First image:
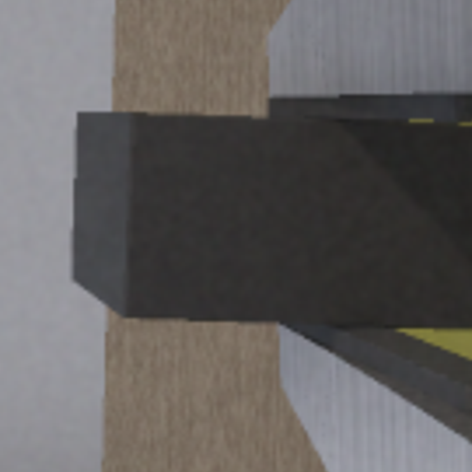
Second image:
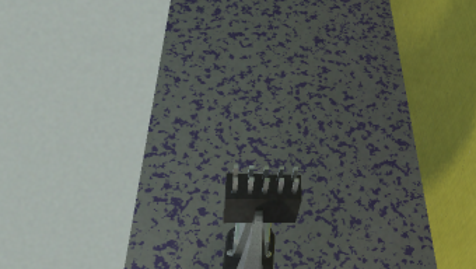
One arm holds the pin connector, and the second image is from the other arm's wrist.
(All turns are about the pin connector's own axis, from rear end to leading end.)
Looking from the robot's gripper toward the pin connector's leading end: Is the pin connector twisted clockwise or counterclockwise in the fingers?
clockwise
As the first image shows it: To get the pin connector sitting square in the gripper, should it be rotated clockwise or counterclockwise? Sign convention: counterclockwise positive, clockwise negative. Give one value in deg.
4.2
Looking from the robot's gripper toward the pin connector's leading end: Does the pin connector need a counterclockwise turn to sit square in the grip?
yes
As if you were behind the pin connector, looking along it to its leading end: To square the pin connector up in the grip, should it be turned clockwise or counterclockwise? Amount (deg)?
4.2 degrees counterclockwise
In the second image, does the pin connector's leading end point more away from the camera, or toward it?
toward
